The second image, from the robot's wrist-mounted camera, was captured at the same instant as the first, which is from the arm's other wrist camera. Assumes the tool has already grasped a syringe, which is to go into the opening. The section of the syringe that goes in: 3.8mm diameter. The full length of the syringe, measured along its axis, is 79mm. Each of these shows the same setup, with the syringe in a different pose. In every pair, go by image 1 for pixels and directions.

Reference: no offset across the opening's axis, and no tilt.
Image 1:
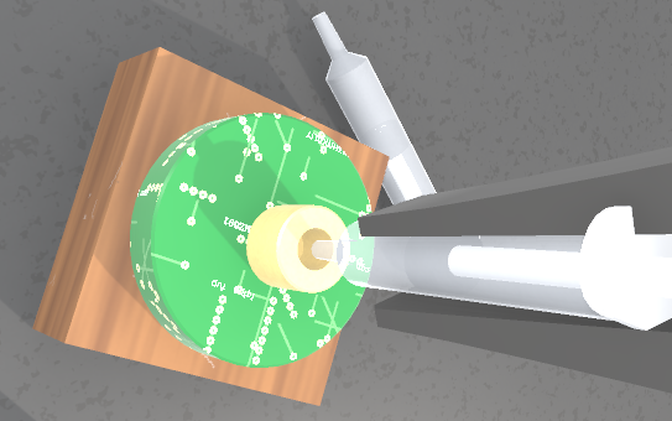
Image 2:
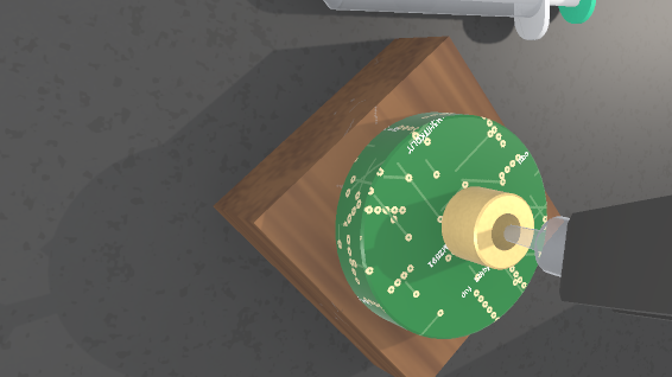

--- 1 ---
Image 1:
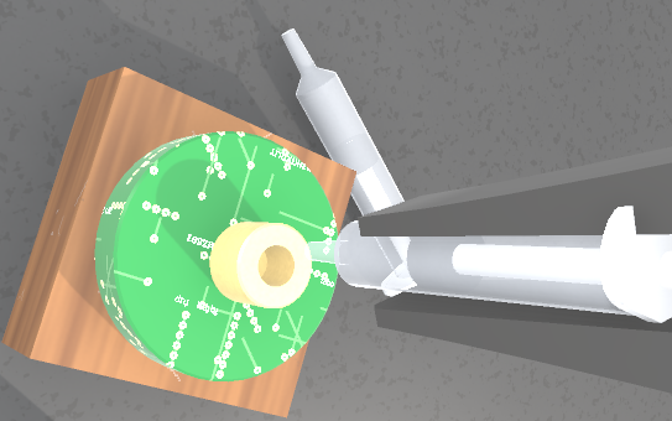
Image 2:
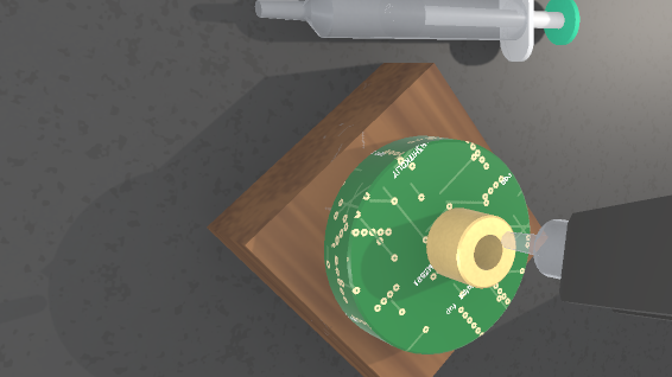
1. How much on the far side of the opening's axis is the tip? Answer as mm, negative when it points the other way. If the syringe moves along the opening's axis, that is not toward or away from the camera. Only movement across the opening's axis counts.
2
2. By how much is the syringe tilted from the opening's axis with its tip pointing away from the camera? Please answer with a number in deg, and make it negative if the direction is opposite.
-3.5
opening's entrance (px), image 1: x=276, y=266
